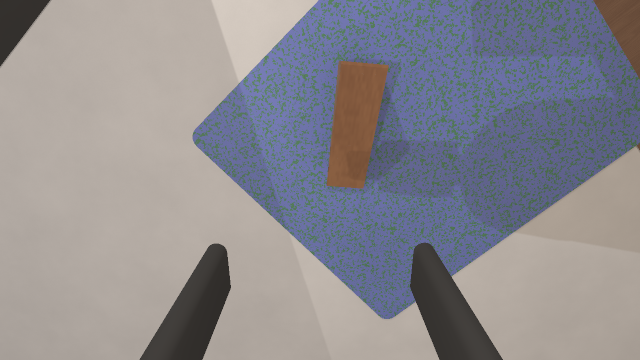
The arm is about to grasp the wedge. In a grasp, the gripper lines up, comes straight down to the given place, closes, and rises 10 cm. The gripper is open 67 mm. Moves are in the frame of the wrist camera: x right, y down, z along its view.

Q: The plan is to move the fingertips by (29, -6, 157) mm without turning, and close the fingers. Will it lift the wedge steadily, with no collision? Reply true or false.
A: false

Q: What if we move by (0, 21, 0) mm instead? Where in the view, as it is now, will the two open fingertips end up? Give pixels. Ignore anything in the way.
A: (229, 326) and (411, 325)

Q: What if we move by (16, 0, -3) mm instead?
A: (270, 271) and (457, 270)

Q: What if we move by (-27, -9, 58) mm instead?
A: (209, 223) and (333, 222)

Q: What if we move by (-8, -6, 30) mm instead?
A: (229, 238) and (375, 238)

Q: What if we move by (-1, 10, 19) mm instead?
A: (240, 280) and (397, 279)

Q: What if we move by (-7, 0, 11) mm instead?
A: (218, 262) and (385, 262)

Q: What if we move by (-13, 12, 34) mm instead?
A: (221, 274) and (364, 274)

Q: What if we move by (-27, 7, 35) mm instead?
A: (193, 263) and (335, 263)
